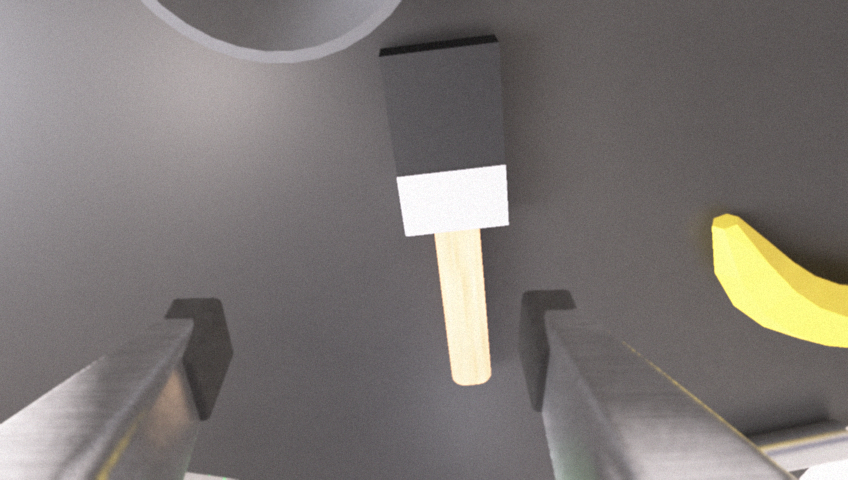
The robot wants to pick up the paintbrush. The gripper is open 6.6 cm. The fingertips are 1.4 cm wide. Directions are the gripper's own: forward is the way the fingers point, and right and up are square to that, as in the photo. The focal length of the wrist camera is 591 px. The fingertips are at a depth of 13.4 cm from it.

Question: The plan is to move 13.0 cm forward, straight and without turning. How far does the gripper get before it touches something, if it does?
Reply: About 9.9 cm
